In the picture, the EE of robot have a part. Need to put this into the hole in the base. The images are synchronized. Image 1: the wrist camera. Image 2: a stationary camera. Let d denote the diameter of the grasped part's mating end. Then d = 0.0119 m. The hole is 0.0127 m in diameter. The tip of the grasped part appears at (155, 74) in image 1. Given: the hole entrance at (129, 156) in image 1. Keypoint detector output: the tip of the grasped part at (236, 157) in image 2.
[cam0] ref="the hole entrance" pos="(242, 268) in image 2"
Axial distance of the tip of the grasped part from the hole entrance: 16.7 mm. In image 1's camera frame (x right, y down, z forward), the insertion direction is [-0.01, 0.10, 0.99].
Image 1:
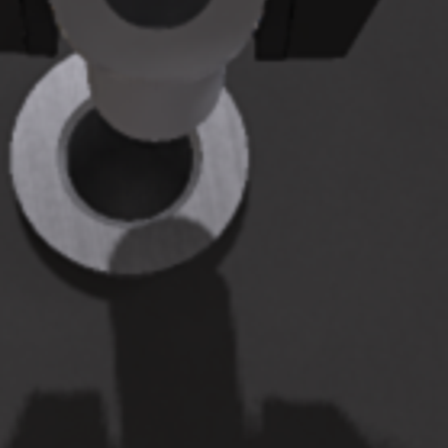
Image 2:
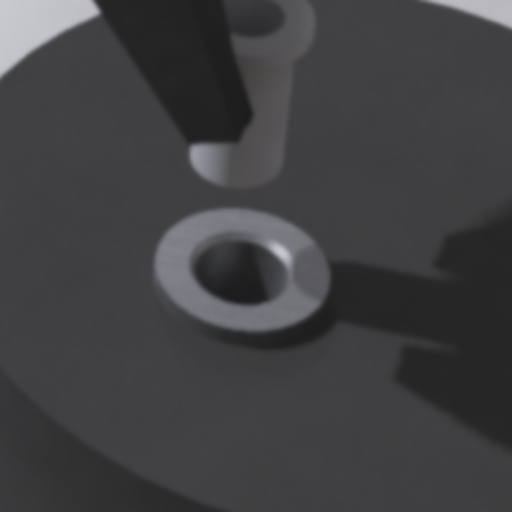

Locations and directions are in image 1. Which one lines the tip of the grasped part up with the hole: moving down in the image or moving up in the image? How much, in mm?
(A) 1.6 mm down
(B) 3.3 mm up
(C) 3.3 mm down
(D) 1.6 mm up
C

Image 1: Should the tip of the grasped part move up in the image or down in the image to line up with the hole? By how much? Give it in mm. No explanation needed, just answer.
down, 3.3 mm

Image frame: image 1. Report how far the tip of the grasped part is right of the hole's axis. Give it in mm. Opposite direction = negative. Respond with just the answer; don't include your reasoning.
+2.2

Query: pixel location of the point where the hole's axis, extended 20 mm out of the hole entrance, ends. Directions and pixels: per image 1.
(130, 101)

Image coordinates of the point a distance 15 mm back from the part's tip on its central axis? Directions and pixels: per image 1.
(156, 13)

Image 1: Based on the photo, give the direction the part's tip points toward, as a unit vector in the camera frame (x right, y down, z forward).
[0.01, 0.14, 0.99]

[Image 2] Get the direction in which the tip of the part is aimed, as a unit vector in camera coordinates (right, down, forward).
[0.00, 0.79, 0.61]

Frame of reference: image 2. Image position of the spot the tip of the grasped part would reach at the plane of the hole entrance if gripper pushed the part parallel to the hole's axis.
(223, 250)

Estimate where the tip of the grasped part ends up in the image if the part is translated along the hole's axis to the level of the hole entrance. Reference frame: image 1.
(151, 123)
